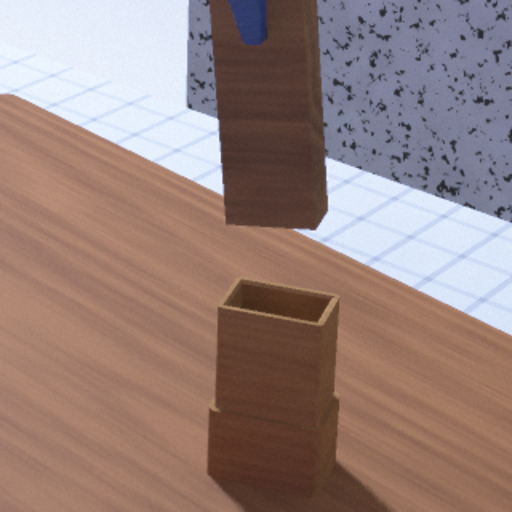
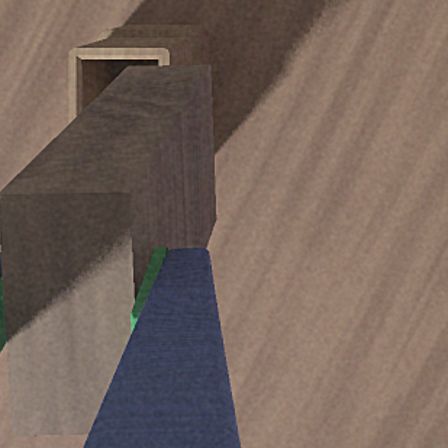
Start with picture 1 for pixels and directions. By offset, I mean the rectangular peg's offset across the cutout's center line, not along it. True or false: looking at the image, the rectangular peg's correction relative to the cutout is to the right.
True
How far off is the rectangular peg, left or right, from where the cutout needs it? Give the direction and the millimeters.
1.8 mm left
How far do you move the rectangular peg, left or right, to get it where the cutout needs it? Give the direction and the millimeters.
1.8 mm right
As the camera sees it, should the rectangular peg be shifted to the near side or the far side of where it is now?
the far side
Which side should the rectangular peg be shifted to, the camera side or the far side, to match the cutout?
The far side, 17.2 mm.
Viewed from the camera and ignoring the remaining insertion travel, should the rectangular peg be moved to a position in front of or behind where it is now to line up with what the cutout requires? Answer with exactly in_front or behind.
behind
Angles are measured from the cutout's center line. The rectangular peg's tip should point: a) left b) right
a
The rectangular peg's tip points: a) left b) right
b
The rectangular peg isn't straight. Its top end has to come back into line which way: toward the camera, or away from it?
toward
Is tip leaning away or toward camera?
toward
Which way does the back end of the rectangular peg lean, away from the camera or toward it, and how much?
Away from the camera, 3 degrees.
